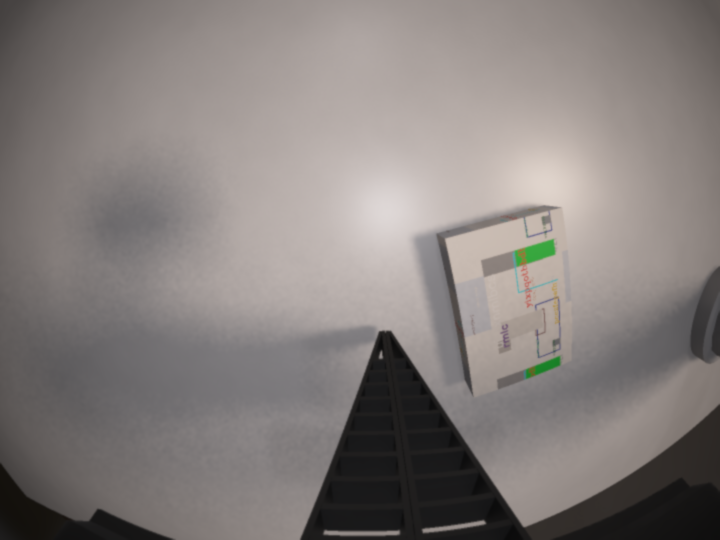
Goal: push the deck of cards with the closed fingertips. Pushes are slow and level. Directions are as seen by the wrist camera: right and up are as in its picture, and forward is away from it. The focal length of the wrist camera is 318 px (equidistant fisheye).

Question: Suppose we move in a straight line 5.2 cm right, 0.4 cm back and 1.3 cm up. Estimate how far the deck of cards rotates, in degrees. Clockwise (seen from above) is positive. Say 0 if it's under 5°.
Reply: 0

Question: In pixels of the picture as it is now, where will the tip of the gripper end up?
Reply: (490, 311)

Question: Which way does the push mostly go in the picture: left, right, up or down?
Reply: right

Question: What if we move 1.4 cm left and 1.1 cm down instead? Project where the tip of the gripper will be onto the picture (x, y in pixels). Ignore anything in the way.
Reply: (355, 359)

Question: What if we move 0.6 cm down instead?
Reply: (384, 351)

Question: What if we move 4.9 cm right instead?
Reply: (480, 335)

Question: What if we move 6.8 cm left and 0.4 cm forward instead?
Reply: (251, 334)

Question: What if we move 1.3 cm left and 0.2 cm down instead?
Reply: (357, 343)

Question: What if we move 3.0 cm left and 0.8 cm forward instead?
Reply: (324, 335)
